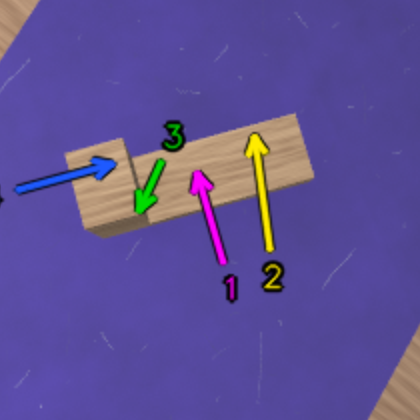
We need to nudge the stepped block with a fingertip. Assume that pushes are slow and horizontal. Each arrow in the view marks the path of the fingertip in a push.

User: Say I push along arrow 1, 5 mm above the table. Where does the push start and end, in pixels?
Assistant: From [223, 262] to [197, 174]

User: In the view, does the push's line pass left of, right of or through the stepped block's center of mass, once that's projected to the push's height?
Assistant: Right of it

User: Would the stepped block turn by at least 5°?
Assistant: Yes
